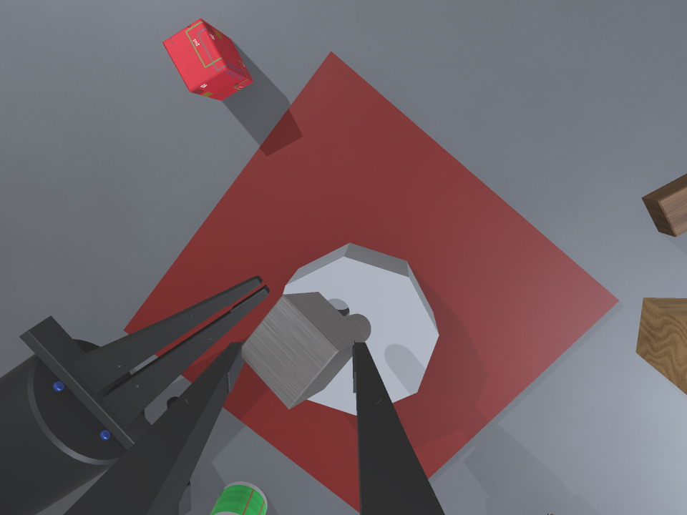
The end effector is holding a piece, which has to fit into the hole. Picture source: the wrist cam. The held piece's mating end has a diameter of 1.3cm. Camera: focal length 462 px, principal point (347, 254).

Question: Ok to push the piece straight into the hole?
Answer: No. Tilt the piece's back end 18° right and 11° farther from the camera, pivoting on its tip. Move the piece 11.9 mm left and 3.4 mm farther from the camera. Then slide it straight in.
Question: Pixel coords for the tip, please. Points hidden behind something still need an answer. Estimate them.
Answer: (357, 328)
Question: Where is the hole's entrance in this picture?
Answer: (335, 312)
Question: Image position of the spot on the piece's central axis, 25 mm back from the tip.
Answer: (336, 335)
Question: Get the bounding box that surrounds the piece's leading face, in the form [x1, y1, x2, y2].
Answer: [345, 315, 369, 341]
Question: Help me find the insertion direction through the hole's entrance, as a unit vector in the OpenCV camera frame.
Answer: [0.09, -0.22, 0.97]
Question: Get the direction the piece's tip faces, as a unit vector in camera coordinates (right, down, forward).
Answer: [0.35, 0.04, 0.94]
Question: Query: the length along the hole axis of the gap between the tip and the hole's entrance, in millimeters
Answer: 20.9
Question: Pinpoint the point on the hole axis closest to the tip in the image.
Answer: (329, 328)
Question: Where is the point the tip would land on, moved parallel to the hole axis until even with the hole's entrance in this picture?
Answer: (360, 312)
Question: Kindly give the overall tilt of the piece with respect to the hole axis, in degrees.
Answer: 21
